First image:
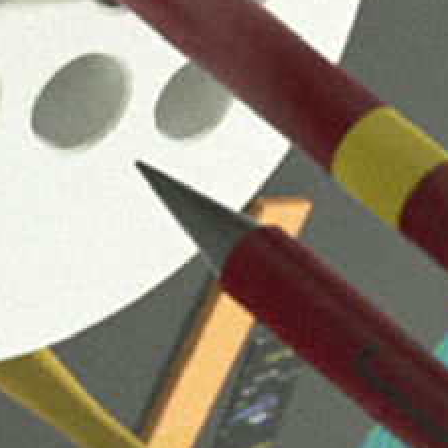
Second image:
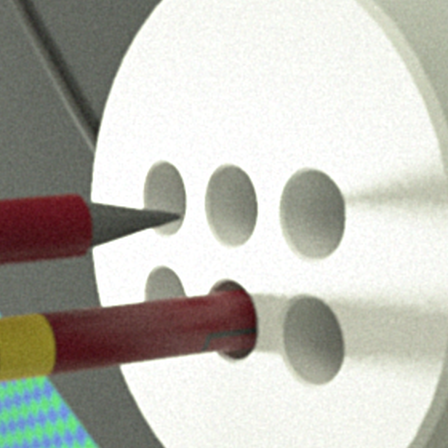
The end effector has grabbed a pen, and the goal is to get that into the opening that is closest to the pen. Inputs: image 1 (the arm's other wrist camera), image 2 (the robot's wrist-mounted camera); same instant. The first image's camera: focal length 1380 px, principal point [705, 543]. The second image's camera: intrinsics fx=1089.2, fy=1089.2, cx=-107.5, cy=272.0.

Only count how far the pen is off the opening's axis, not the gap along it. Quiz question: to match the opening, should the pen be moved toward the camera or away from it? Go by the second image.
Away from it

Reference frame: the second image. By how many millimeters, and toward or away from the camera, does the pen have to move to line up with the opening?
2.7 mm away from the camera.

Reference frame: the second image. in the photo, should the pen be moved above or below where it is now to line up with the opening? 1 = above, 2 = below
1
